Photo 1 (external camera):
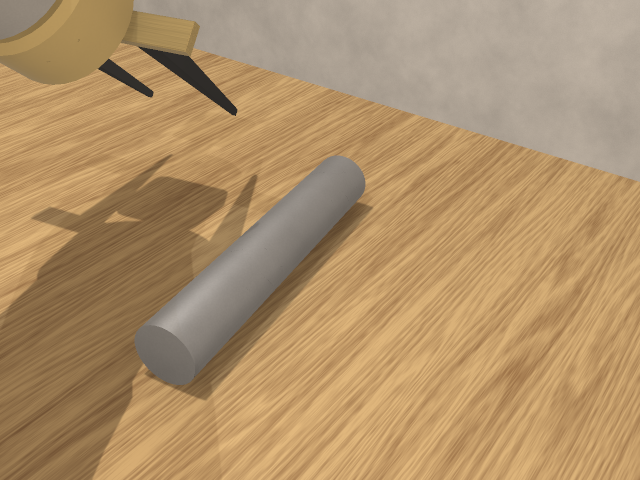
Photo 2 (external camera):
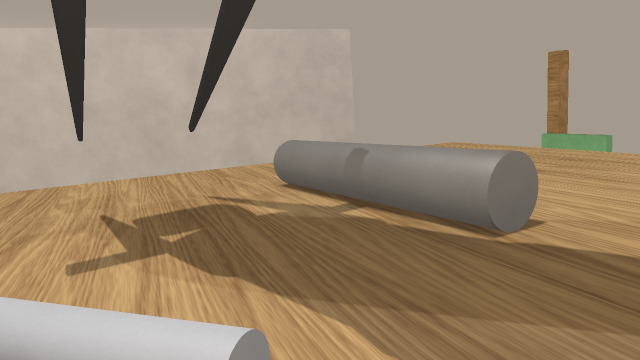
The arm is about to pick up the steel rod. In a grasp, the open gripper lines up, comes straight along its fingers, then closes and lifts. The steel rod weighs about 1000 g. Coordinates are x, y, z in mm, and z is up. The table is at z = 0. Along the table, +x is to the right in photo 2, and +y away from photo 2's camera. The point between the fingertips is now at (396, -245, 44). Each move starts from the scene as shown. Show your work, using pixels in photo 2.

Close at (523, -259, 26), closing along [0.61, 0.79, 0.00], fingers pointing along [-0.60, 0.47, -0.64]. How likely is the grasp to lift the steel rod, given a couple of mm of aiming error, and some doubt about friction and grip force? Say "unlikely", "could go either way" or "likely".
Open fingertips: (336, 160) and (394, 147)
Their height above the table: 26 mm
Way in: clear.
The fingers overlap it by 10 mm from their tips.
They meet a corner or a slope.
That's too steep for friction to hold.
Answer: unlikely

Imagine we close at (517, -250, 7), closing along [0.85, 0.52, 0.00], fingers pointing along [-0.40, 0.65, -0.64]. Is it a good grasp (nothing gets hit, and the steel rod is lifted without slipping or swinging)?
Open fingertips: (313, 192) and (396, 177)
Their height above the table: 7 mm
Way in: clear.
The fingers overlap it by 39 mm from their tips.
Width at the pads: 30 mm
Once gripped, the pads press on it head-on.
Weight: about 1000 g
Center of mass: (370, 172)
The pads can hold that.
Answer: Yes
